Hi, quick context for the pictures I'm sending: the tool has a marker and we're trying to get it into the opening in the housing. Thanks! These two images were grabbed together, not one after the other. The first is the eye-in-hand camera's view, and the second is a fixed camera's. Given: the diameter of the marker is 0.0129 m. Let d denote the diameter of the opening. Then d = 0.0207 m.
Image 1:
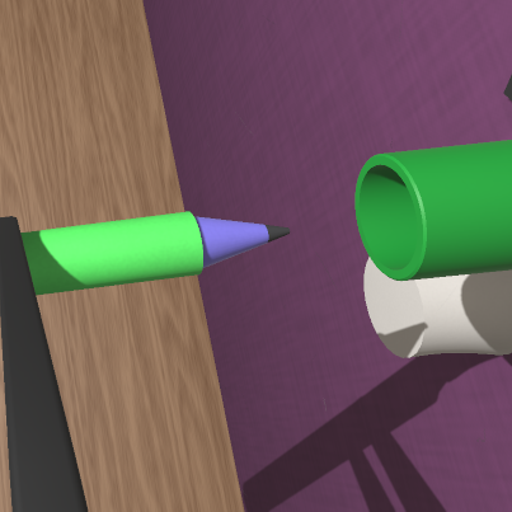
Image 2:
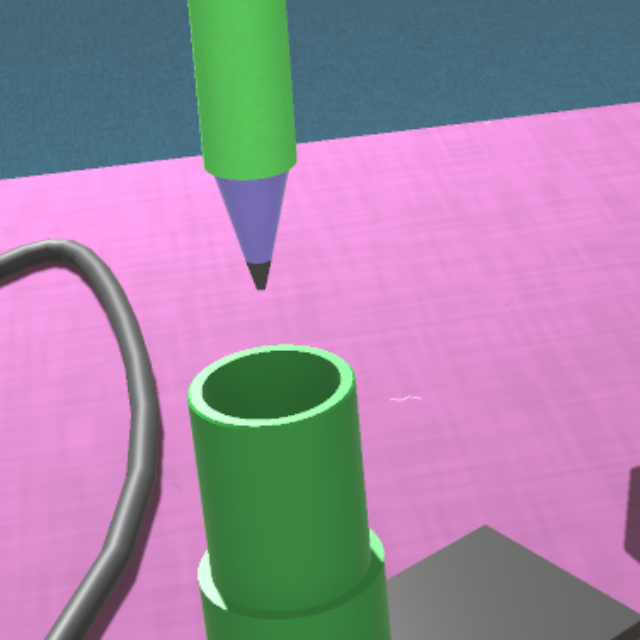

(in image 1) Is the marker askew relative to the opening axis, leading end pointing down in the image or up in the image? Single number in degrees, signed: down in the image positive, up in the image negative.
-1

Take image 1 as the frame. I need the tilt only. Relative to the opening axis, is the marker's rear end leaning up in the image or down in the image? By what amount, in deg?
1° down

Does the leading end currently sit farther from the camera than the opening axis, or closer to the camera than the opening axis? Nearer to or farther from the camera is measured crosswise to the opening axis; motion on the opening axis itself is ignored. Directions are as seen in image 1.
Farther

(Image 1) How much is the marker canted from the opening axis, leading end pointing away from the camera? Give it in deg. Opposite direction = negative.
1
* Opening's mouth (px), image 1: x=386, y=217
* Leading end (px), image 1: x=288, y=230
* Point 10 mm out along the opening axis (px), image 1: x=334, y=222
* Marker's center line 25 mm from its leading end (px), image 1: x=165, y=246
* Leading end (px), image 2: x=261, y=288
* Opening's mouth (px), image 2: x=271, y=383
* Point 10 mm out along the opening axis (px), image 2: x=264, y=324
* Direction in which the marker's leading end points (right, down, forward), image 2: [0.01, 0.91, 0.41]
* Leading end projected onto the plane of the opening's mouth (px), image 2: x=273, y=395
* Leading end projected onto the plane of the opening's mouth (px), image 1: x=377, y=221

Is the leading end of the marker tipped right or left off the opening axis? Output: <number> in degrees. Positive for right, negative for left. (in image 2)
-1
